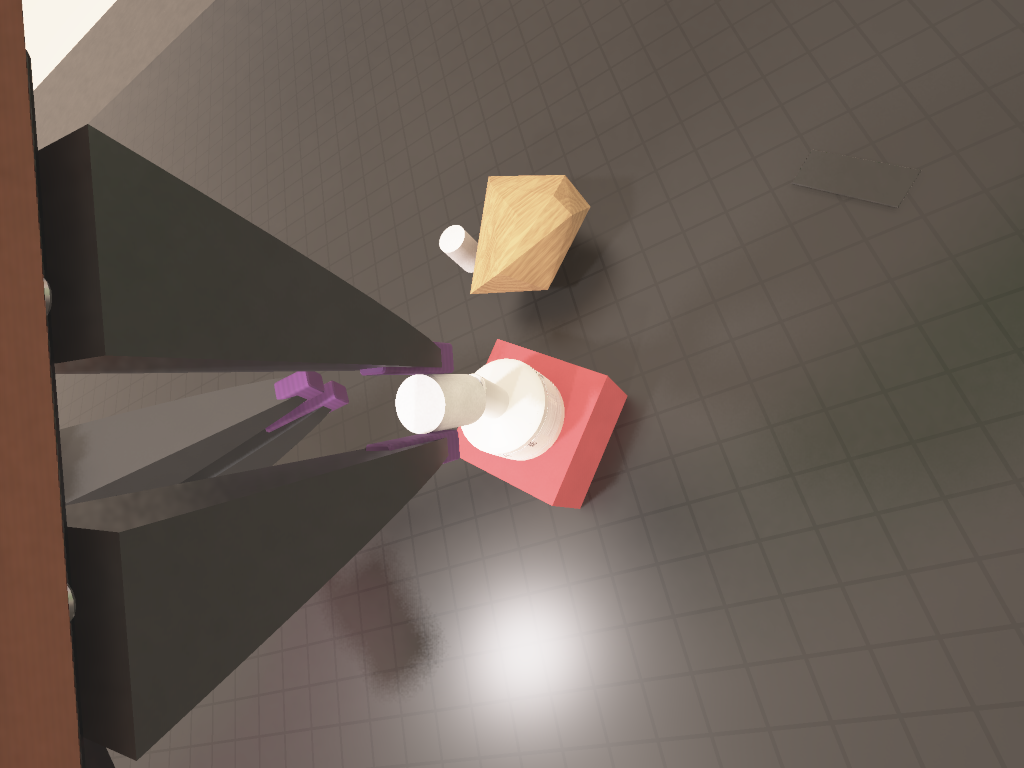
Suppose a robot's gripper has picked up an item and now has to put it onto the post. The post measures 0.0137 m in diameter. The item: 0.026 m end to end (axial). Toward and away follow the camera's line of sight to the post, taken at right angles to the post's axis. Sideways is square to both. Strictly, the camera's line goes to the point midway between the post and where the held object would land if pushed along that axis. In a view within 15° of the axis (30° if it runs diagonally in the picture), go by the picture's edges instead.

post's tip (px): [470, 390]
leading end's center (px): [464, 399]
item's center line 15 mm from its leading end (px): [440, 402]
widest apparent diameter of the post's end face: 36 px
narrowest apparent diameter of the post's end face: 30 px
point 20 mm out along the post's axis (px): [439, 376]
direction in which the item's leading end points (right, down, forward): [0.41, -0.04, 0.91]
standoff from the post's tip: 11.0 mm
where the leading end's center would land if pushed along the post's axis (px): [479, 406]
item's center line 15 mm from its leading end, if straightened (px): [439, 388]
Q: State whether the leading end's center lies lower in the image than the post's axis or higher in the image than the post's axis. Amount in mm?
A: lower, 3.7 mm
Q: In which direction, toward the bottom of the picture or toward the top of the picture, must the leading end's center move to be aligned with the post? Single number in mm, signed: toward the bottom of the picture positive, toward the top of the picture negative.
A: -3.7
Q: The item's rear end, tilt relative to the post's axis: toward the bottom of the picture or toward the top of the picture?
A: down
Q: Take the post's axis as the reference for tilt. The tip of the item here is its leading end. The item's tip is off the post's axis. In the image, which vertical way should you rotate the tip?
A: Down
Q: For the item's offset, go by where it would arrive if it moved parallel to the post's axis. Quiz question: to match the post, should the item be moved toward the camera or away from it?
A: Away from it
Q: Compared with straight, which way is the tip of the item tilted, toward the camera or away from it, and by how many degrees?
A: Away from the camera, 9°
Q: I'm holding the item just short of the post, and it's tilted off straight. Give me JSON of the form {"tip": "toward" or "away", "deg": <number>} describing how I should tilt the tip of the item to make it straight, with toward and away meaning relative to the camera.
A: {"tip": "toward", "deg": 9}
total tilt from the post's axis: 17°
